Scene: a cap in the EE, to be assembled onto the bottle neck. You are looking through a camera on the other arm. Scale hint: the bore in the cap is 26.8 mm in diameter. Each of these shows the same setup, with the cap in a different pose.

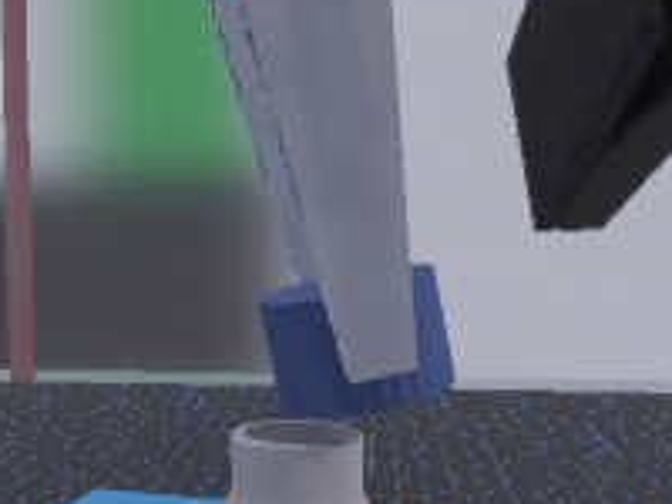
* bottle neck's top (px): (296, 432)

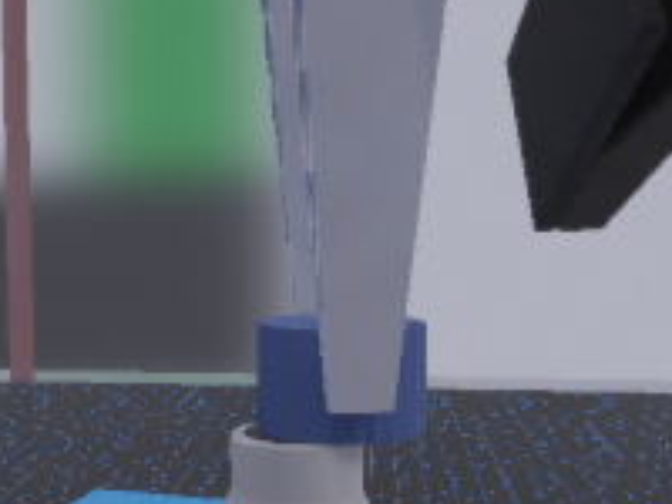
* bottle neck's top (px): (296, 432)

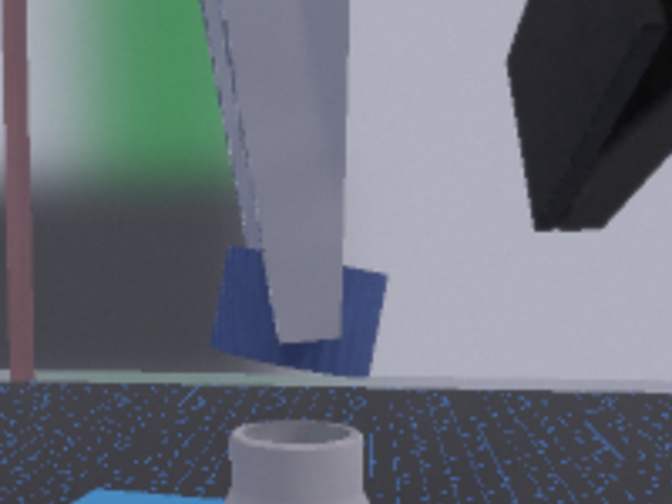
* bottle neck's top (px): (296, 432)

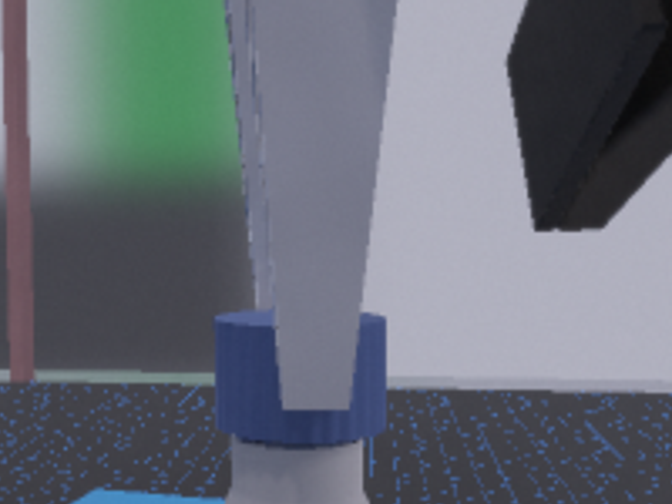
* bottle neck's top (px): (296, 432)

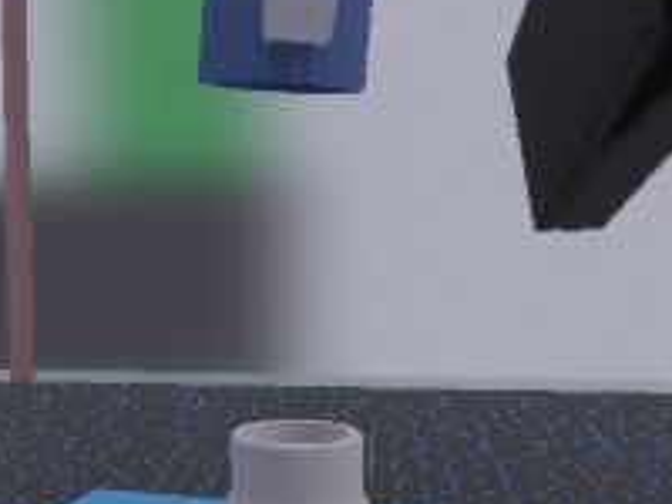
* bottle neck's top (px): (296, 432)

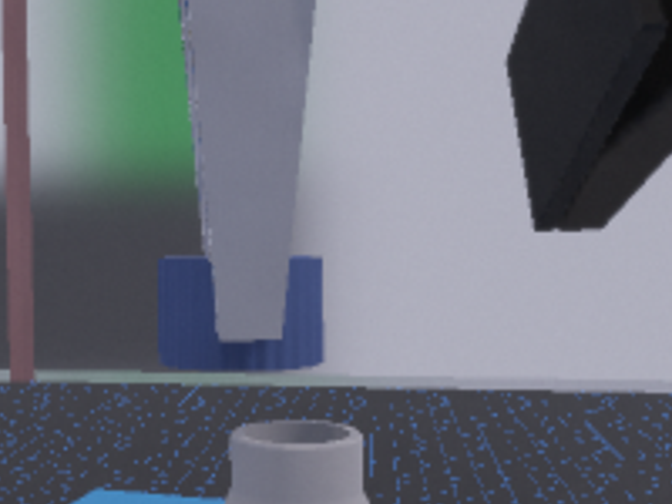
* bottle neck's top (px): (296, 432)

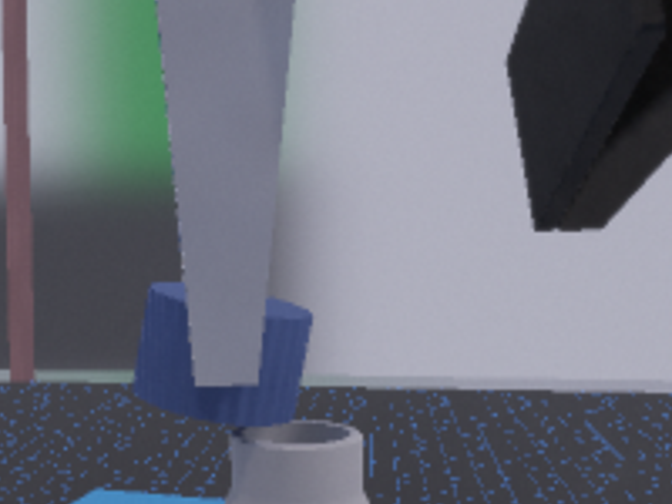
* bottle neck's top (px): (296, 432)

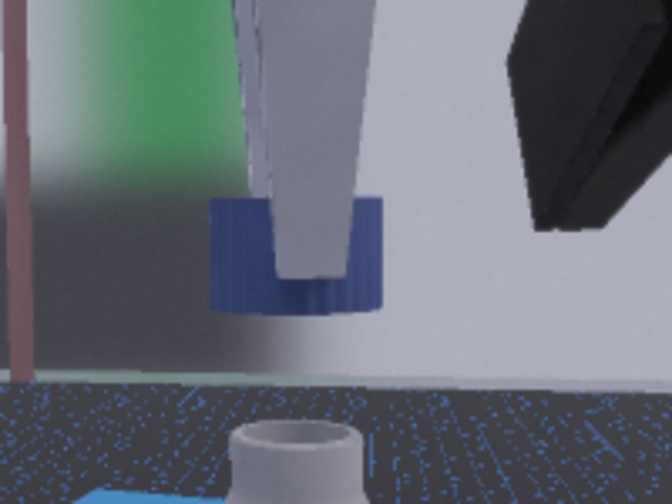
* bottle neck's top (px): (296, 432)
